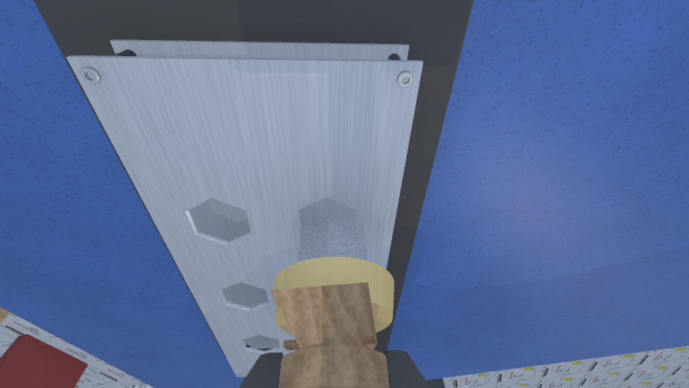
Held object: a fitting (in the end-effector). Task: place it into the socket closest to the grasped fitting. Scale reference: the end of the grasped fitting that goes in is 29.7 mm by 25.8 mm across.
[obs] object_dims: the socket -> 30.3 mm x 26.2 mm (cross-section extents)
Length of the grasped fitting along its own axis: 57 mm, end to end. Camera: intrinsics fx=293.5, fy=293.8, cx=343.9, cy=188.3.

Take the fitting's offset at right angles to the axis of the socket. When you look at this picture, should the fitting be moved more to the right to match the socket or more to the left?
left
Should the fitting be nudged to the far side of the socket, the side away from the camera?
Yes
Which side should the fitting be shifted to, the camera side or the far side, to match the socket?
The far side, 9 mm.
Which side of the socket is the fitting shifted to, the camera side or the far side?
The camera side, 9 mm.
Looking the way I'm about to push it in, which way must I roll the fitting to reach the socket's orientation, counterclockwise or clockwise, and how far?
Clockwise, 8.6°.
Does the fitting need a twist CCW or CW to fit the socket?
It needs an 8.6° twist CW.
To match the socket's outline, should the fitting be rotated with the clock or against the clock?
with
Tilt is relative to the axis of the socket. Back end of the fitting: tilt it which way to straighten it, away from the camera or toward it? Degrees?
Toward the camera, 8.9°
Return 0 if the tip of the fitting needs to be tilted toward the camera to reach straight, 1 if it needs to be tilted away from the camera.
1
